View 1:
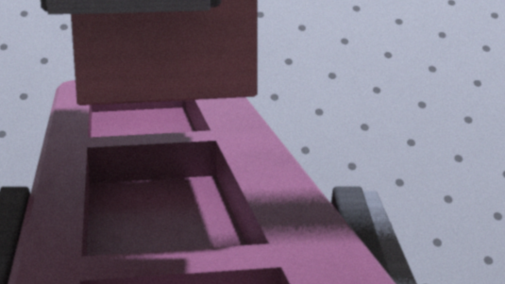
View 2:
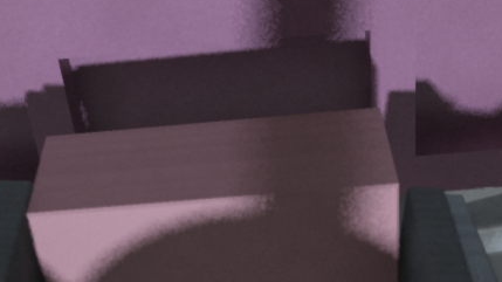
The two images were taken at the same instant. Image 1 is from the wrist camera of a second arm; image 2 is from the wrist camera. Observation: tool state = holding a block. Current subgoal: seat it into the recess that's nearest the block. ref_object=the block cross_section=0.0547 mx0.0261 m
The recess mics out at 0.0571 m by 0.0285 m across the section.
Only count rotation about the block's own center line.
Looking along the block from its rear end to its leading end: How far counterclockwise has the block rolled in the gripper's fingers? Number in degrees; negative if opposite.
+7
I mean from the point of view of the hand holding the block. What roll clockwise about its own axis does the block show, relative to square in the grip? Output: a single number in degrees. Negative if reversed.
-7
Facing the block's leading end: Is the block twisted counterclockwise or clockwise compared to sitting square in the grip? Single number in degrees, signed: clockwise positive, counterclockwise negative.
+7
